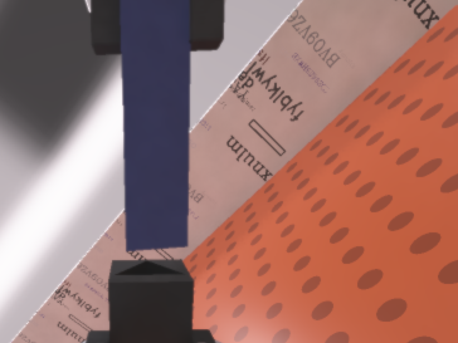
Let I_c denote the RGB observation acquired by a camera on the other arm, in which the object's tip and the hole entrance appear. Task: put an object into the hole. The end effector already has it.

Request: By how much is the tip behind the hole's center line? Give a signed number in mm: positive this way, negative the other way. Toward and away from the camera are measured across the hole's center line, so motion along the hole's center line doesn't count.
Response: -19
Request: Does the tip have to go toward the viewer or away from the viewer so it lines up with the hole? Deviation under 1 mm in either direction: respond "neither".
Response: Away
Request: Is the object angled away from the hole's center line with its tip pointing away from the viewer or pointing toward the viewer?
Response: Toward
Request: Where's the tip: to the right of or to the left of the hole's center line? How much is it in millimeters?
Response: 0 mm
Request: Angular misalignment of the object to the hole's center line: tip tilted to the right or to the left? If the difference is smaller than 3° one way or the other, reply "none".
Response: none
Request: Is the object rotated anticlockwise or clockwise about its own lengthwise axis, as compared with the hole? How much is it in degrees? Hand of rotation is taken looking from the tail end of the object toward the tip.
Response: Anticlockwise, 22.9°
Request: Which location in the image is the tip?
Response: (149,247)
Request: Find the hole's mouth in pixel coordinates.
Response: (148,269)
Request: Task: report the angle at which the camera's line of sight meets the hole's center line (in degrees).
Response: 75.4°
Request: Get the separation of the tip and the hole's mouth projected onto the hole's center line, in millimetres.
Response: 12 mm
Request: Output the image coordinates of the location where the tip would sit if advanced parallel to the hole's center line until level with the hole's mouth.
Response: (149,284)
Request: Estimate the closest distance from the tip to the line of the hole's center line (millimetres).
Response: 19 mm
